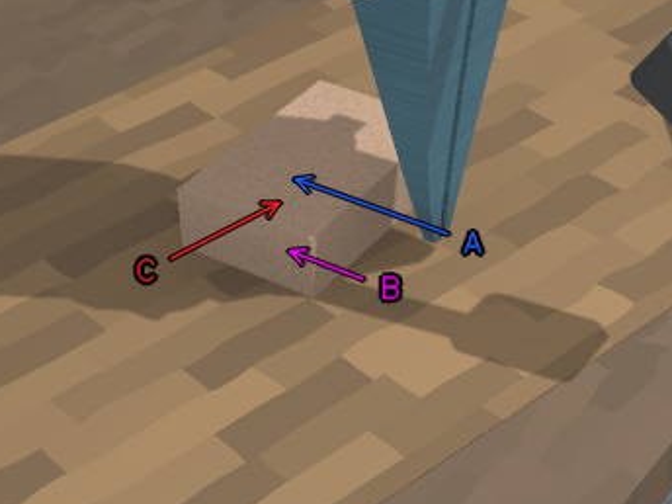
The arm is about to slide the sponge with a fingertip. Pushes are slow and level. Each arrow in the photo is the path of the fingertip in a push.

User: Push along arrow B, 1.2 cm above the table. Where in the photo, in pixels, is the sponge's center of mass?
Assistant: (317, 182)

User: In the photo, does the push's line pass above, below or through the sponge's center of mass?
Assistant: Below it

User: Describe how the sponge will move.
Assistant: It slides, and turns clockwise by about 15° (seen from above).
